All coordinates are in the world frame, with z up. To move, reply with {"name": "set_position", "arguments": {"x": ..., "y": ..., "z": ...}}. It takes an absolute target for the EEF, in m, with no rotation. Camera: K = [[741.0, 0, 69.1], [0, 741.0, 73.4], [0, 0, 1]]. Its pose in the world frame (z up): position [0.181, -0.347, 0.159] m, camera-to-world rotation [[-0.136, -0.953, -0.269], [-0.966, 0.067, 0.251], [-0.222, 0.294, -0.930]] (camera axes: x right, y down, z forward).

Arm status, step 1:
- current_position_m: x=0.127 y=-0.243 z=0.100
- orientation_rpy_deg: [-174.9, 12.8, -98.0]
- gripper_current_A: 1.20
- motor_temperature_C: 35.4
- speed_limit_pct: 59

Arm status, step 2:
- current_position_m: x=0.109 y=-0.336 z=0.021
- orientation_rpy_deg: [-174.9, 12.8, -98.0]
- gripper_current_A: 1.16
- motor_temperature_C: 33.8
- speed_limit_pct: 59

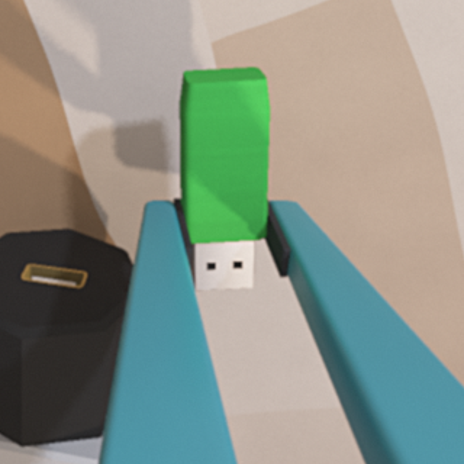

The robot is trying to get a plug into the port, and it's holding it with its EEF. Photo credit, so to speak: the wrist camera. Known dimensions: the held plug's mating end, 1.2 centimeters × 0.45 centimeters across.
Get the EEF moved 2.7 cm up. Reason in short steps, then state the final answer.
Now at x=0.109 y=-0.336 z=0.021
Move by x=0.000 y=0.000 z=0.027
x: 0.109 + 0.000 = 0.109
y: -0.336 + 0.000 = -0.336
z: 0.021 + 0.027 = 0.048
Answer: {"name": "set_position", "arguments": {"x": 0.109, "y": -0.336, "z": 0.048}}
